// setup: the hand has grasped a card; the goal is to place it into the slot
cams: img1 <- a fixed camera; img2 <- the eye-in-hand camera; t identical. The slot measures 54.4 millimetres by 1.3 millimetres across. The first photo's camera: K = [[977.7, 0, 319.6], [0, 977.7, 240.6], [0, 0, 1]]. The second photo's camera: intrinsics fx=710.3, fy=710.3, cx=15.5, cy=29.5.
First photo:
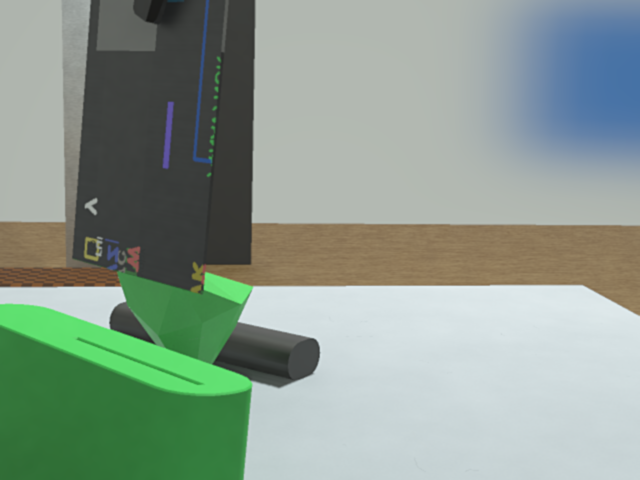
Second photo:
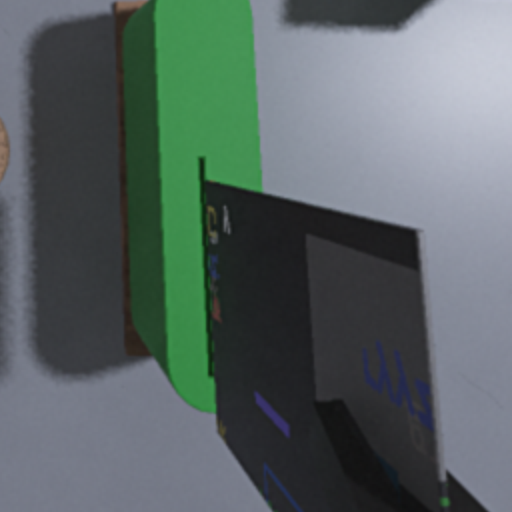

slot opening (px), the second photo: (206, 265)
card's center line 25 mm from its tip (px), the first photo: (140, 175)
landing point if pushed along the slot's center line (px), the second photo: (187, 281)
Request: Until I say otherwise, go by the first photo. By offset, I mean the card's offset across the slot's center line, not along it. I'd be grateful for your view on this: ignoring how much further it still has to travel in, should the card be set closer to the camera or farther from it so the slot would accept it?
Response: farther
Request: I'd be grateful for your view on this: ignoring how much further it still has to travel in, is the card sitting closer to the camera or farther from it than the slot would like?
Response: closer
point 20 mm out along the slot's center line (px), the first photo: (139, 282)
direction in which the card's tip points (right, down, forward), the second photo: [-0.01, 0.14, 0.99]
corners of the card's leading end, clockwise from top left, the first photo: (74, 259), (77, 259), (199, 293), (196, 293)
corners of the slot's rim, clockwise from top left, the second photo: (199, 161), (204, 161), (213, 373), (208, 373)
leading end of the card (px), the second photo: (212, 302)
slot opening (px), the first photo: (133, 359)
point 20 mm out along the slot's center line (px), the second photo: (230, 281)
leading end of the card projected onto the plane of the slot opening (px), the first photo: (125, 364)
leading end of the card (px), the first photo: (132, 275)
